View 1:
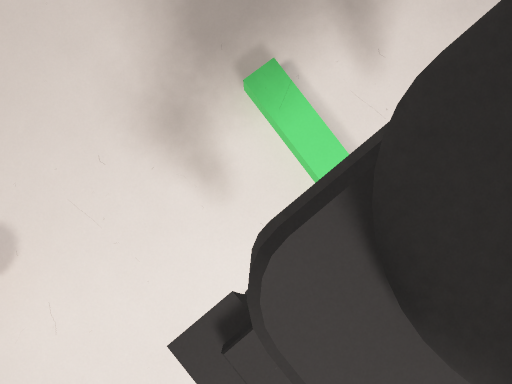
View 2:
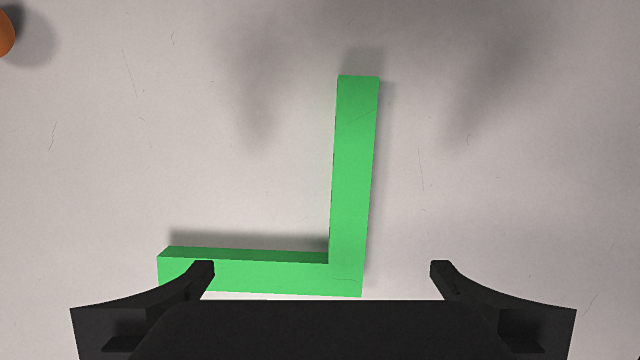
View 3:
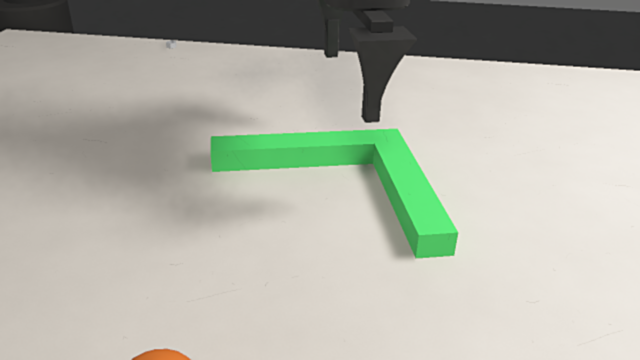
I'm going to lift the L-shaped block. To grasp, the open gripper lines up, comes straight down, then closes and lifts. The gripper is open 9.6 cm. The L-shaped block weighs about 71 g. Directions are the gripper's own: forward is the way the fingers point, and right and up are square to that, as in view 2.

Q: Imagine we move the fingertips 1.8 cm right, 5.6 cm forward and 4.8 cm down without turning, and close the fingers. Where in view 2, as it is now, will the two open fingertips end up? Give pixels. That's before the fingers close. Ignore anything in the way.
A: [275, 293] and [422, 293]

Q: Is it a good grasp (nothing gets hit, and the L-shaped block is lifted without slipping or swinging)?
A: No
